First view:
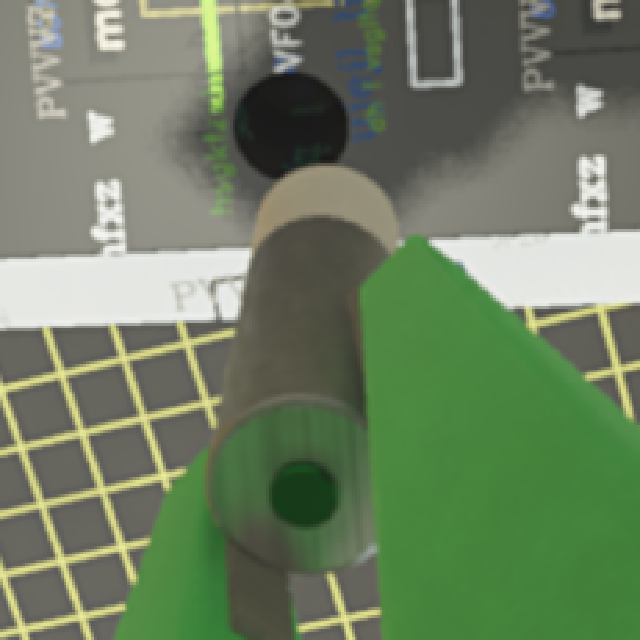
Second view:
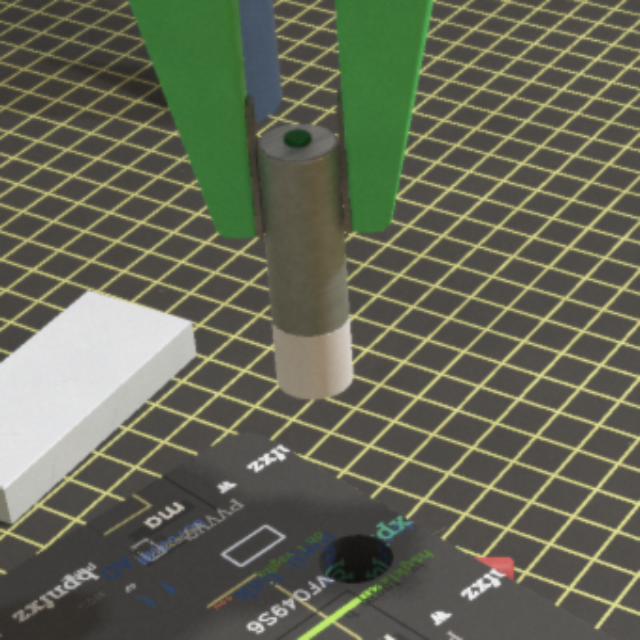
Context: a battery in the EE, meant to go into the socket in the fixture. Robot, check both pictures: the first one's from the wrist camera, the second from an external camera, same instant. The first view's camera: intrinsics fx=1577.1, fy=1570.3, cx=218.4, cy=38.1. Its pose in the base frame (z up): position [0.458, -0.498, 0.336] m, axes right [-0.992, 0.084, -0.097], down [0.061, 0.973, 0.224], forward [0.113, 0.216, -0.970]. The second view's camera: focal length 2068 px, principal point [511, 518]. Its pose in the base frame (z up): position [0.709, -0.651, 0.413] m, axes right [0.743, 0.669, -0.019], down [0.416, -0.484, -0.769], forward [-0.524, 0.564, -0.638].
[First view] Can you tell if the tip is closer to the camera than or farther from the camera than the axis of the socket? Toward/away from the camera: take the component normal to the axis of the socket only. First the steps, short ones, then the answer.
The first view: tip at [326, 230], socket at [291, 127]
The second view: tip at [315, 379], socket at [355, 558]
Let g be the gap along the axis, d the offset away from the first view's camera, and s the offset to the right in the first view
s ≈ 5.6 mm
In the first view it looks 9.6 mm out along the axis: 0.28 g + 0.96 d - 0.05 s = 9.6
In the second view it looks 34.4 mm out along the axis: 0.76 g + 0.32 d + 0.57 s = 34.4
Solving: g = 41.9 mm, d = -1.9 mm
Final answer: closer
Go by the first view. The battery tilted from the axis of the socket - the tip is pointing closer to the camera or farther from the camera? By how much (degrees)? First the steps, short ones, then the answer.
Tip at [326, 230]
50 mm back along its center line: [304, 489]
If it were straight, that would be at [304, 473]
The difference has a component of 16.0 px farther from the camera
At about 12.86 px/mm, that's 16.0 / 12.86 = 1.2 mm
Its rear end leans asin(1.2 / 50) = 1° that way, so its tip points closer to the camera
Final answer: 1° closer
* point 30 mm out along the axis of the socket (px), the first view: [276, 204]
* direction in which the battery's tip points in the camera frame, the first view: [0.10, -0.25, 0.96]
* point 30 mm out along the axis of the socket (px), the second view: [345, 439]
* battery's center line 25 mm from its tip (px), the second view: [306, 265]
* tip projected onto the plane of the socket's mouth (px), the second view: [331, 548]
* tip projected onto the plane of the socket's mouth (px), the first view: [337, 117]
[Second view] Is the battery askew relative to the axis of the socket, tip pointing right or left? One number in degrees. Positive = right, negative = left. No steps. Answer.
-1
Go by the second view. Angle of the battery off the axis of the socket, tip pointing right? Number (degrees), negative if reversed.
-1
